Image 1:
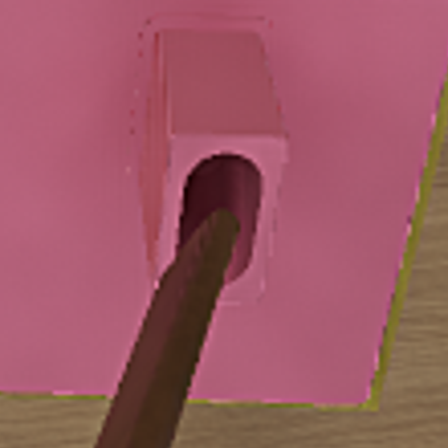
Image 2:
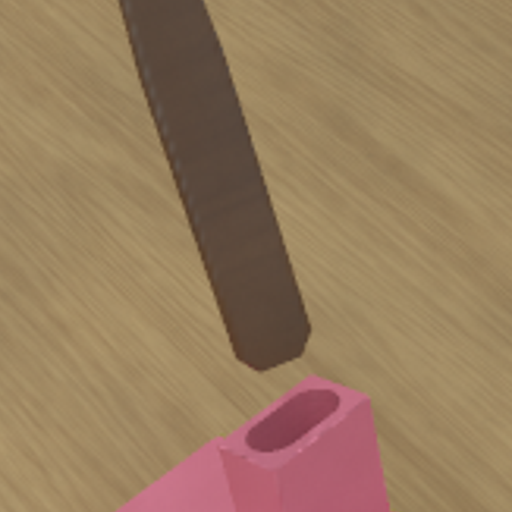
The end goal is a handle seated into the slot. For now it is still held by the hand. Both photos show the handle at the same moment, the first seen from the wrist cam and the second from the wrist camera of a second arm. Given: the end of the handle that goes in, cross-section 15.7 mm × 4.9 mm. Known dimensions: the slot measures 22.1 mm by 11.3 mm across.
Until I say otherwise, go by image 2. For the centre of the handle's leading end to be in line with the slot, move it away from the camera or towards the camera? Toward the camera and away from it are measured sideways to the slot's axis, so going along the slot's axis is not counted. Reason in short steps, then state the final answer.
Image 2: leading end at [279, 362], slot at [292, 419]
Image 1: leading end at [203, 243], slot at [218, 222]
Let g be the gap along the axis, d the offset away from image 2's camera, and s the offset to the right in image 2
s ≈ 0.0 mm
In image 2 it looks 11.4 mm out along the axis: 0.82 g + 0.57 d = 11.4
In image 1 it looks 2.4 mm out along the axis: 0.5 g - 0.7 d - 0.5 s = 2.4
Solving: g = 10.9 mm, d = 4.3 mm
=> Towards

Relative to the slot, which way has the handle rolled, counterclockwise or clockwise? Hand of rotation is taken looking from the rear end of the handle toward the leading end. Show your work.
Across its leading end, its midline runs from [257, 371] to [302, 353]
Matched to the slot, that would run from [262, 373] to [297, 351]
So it's rolled about 28° clockwise
=> Clockwise

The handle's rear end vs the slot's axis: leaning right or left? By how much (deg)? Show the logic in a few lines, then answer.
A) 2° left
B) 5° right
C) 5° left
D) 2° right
Leading end at [279, 362]
50 mm back along its center line: [196, 110]
If it were straight, that would be at [224, 120]
The difference has a component of 26.3 px left
At about 5.77 px/mm, that's 26.3 / 5.77 = 4.6 mm
Its rear end leans asin(4.6 / 50) = 5° that way, so its leading end points right
=> C

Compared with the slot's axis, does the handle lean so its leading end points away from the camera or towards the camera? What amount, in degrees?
13° towards

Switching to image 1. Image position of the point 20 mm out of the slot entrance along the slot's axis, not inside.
[231, 296]

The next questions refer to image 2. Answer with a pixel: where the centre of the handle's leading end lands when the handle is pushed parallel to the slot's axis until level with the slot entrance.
[290, 407]

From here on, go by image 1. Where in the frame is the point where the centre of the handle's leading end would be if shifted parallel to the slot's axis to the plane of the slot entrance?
[196, 205]

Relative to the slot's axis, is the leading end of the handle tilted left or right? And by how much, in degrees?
12° right
